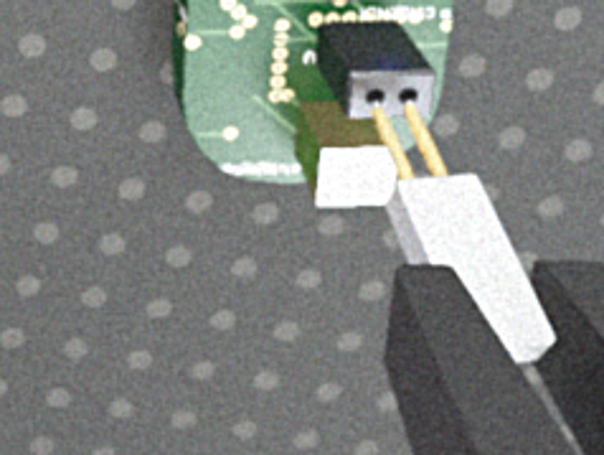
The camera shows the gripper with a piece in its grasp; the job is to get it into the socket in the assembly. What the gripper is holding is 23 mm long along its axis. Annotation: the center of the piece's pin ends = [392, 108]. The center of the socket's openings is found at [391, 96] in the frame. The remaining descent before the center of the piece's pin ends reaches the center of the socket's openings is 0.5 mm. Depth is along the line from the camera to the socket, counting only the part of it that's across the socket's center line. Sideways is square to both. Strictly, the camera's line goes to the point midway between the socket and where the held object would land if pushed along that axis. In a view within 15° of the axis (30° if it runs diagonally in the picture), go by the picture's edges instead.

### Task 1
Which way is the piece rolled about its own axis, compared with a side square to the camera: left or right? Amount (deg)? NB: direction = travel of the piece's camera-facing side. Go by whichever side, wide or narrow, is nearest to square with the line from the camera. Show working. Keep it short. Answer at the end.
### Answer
Across its leading end, its midline runs from [370, 110] to [414, 107]
Square to the camera, that would run from [370, 115] to [415, 101]
So it's rolled about 27° right
=> right, 27°
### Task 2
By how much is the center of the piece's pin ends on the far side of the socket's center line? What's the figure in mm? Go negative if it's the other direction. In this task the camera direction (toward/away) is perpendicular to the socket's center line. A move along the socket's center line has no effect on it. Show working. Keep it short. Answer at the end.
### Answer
Leading end at [392, 108], socket at [391, 96]
Gap along the axis ≈ 0.5 mm
Pushed straight in, it lands at [390, 105]
Its miss has a component of 7.2 px away from the camera
Scale that way ≈ 7.76 px/mm
Offset = 7.2 / 7.76 = 0.9 mm
=> 0.9
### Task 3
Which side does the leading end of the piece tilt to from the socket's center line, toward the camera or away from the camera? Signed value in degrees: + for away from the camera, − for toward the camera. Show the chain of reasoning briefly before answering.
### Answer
Leading end at [392, 108]
10 mm back along its center line: [436, 206]
If it were straight, that would be at [438, 181]
The difference has a component of 29.0 px away from the camera
At about 8.2 px/mm, that's 29.0 / 8.2 = 3.5 mm
Its tail end leans asin(3.5 / 10) = 20° that way, so its leading end points toward the camera
=> -20
